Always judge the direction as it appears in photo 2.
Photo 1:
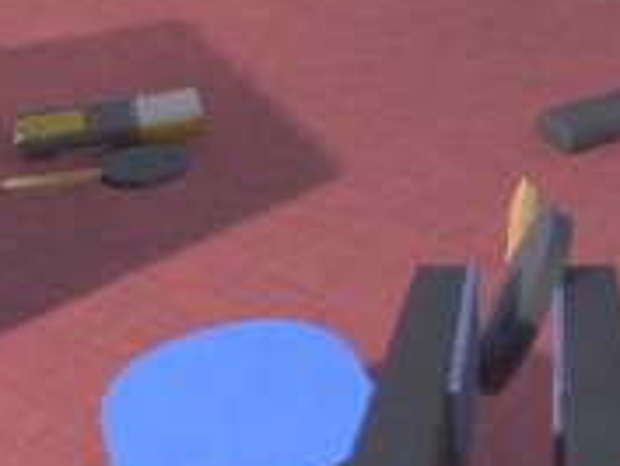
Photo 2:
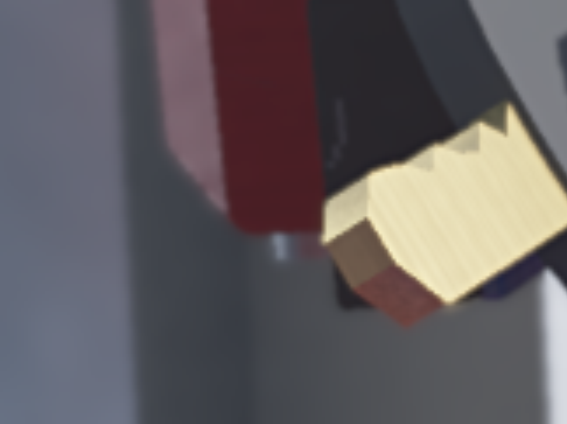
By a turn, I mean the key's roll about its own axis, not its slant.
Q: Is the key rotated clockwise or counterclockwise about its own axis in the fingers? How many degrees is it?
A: counterclockwise, 26.9°

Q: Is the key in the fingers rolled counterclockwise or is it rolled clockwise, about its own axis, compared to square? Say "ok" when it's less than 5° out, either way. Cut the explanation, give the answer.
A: counterclockwise
